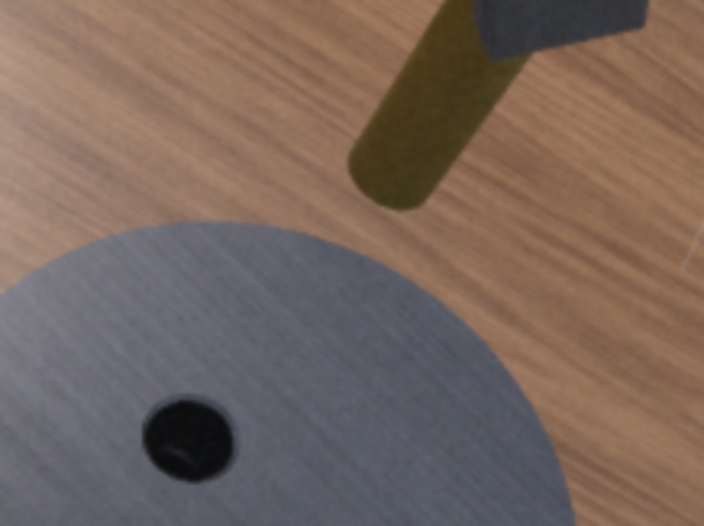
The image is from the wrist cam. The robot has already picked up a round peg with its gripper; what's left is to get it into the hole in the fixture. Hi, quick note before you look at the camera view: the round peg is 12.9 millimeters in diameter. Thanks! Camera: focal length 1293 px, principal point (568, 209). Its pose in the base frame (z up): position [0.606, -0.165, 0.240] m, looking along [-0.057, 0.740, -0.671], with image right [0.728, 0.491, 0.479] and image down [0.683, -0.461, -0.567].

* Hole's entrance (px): (191, 437)
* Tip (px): (390, 173)
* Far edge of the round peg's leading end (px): (407, 146)
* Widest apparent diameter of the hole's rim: 90 px
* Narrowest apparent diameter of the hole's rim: 79 px
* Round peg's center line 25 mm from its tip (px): (466, 60)
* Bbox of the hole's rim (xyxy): [147, 398, 235, 478]
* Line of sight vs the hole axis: 31°
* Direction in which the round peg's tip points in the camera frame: [-0.48, 0.56, 0.68]
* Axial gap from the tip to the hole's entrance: 71 mm

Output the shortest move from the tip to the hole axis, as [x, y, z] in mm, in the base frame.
[-0.8, -10.6, 0.0]

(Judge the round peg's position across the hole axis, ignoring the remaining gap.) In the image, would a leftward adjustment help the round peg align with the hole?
Yes

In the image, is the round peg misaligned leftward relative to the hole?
No

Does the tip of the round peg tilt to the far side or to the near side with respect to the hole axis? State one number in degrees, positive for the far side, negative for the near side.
0

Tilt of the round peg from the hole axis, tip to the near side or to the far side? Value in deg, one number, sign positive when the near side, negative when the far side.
0

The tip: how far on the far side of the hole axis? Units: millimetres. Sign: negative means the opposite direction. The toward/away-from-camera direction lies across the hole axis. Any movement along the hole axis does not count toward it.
10

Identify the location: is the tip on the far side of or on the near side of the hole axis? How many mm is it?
Far side, 10 mm

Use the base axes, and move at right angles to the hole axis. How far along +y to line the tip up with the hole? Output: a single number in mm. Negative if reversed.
-11

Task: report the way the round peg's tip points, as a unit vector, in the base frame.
[-0.01, 0.01, -1.00]

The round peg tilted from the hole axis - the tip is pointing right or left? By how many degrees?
0°
